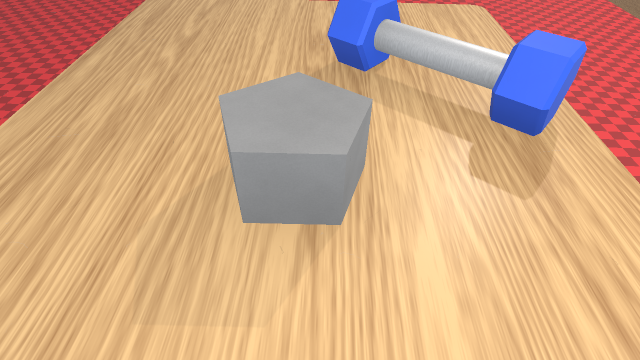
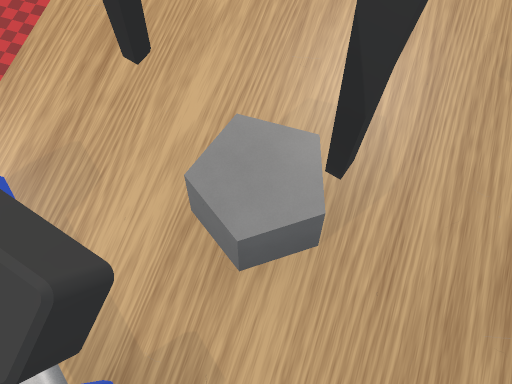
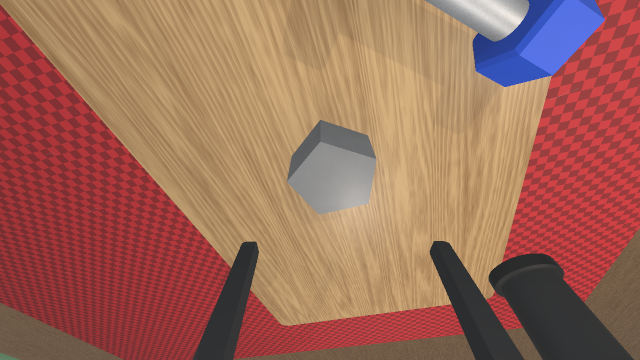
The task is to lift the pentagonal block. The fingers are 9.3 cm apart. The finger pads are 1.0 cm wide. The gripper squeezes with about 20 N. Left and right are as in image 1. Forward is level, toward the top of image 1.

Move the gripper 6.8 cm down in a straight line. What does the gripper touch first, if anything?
Nothing
